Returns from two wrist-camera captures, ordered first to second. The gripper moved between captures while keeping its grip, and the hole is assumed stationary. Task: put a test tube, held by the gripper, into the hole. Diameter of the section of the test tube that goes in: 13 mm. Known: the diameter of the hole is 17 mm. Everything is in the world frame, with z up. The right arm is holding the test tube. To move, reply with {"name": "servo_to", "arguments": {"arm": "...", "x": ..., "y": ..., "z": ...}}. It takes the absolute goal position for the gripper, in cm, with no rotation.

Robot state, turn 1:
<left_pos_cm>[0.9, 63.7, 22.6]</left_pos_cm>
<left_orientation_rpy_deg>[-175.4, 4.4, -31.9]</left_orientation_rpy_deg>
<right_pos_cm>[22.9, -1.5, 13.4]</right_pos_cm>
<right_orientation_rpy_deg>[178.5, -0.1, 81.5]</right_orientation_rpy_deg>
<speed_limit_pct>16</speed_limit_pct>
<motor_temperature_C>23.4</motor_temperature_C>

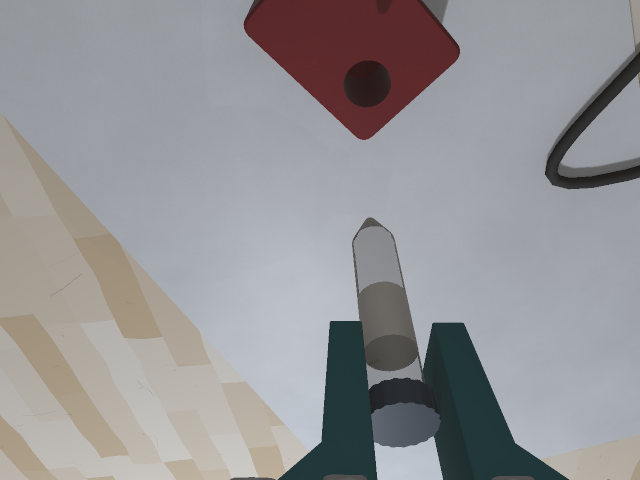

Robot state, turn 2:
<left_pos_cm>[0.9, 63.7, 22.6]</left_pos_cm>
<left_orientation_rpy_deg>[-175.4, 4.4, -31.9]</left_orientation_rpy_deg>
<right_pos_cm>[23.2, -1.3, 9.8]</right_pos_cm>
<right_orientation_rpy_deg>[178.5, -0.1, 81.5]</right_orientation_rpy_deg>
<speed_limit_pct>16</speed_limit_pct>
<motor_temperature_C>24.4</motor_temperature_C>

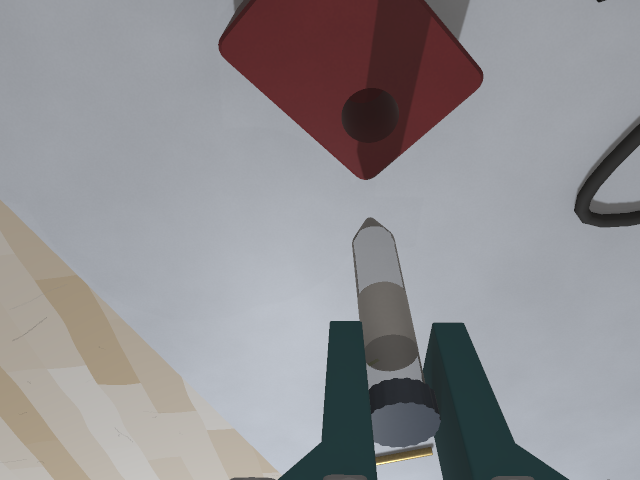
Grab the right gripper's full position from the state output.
[23.2, -1.3, 9.8]
